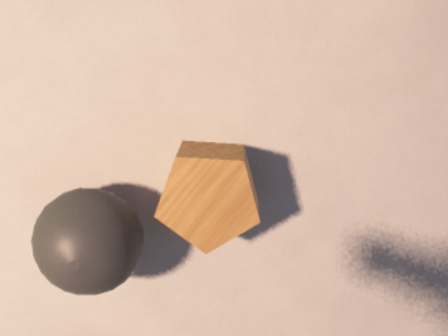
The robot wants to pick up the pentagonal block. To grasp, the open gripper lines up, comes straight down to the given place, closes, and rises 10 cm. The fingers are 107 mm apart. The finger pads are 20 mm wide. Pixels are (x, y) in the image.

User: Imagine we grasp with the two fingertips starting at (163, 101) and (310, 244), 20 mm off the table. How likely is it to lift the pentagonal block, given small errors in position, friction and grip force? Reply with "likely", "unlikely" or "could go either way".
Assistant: could go either way
